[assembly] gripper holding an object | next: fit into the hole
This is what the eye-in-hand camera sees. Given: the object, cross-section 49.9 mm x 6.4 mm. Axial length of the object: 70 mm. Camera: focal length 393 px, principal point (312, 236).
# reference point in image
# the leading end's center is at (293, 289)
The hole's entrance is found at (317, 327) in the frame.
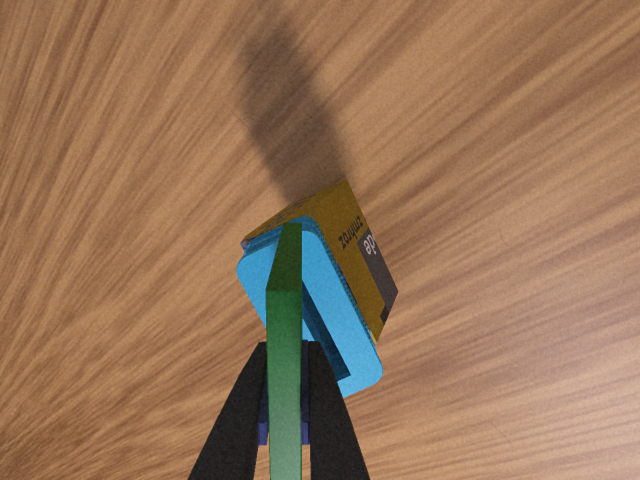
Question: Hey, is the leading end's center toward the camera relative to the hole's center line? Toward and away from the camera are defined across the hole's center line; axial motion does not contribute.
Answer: yes

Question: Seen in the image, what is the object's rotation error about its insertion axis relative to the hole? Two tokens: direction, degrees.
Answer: clockwise 26

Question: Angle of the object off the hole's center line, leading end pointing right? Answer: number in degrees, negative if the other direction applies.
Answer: 0

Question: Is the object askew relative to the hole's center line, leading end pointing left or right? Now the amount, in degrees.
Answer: 0°
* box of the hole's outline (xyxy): [280, 269, 351, 381]
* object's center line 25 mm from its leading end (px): (291, 317)
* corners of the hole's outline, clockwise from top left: (280, 276), (296, 269), (351, 375), (336, 381)
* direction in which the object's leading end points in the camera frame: [-0.02, -0.21, 0.98]
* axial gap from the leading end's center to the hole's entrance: 7.2 mm
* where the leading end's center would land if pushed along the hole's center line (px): (293, 282)
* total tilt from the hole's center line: 0°
